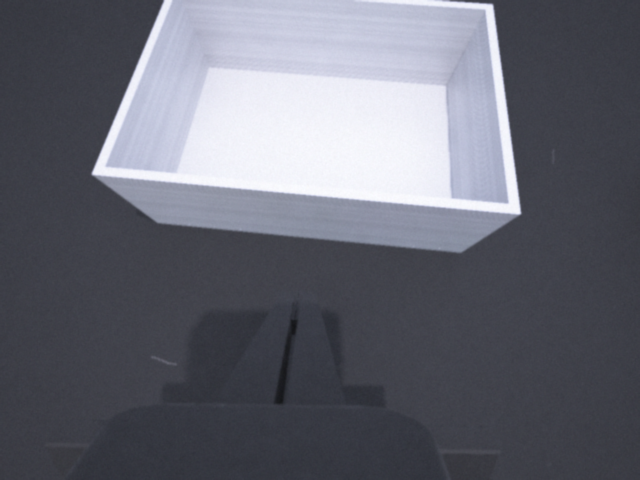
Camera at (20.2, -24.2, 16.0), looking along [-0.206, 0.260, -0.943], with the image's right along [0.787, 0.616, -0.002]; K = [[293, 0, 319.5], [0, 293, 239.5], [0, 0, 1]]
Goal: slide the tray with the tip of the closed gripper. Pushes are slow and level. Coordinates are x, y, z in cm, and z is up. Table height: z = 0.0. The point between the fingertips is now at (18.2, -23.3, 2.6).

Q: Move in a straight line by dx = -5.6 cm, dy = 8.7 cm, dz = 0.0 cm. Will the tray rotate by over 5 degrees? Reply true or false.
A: false
